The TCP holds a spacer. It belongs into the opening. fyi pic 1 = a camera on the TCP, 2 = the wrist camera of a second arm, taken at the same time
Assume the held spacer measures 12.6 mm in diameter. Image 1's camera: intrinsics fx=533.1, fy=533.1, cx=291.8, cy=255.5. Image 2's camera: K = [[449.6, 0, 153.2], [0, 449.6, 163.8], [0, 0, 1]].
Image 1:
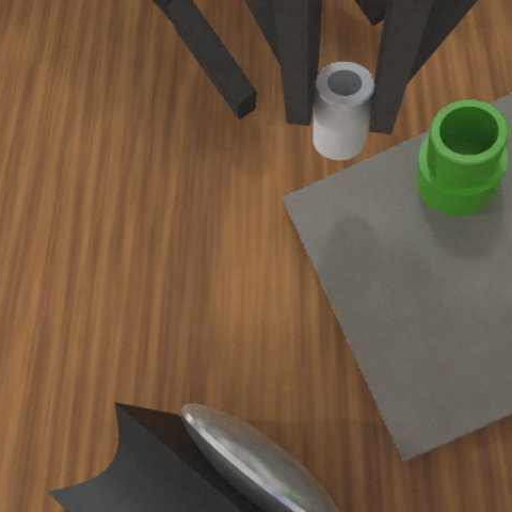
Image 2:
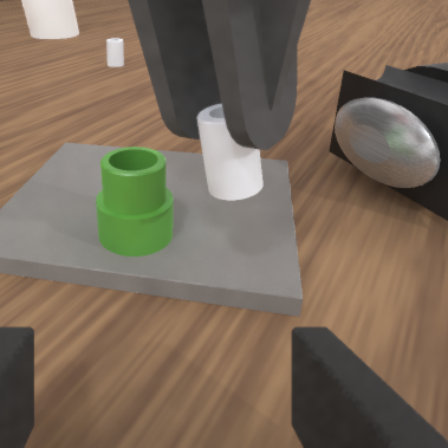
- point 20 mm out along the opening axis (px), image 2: (130, 87)
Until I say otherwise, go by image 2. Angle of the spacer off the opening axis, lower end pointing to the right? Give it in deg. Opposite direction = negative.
10.5
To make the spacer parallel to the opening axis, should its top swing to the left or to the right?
right
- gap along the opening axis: 1.2 mm
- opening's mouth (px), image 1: (468, 130)
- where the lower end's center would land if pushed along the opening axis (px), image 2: (235, 190)
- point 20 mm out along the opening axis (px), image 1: (481, 73)
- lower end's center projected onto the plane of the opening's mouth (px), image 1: (339, 141)
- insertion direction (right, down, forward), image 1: [0.17, 0.35, 0.92]
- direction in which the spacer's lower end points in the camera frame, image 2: [0.19, 0.89, 0.42]
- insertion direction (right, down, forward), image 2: [0.01, 0.90, 0.44]
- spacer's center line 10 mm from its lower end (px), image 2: (230, 147)
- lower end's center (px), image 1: (339, 138)
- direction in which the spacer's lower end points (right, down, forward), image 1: [0.01, 0.43, 0.90]
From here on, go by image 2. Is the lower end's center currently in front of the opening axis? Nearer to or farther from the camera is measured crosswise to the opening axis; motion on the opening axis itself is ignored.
yes
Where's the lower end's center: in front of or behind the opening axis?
in front
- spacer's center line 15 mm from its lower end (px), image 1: (343, 94)
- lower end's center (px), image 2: (235, 186)
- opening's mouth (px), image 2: (133, 159)
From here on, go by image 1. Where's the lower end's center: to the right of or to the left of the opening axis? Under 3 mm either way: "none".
left
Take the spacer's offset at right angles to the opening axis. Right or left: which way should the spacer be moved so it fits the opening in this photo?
right
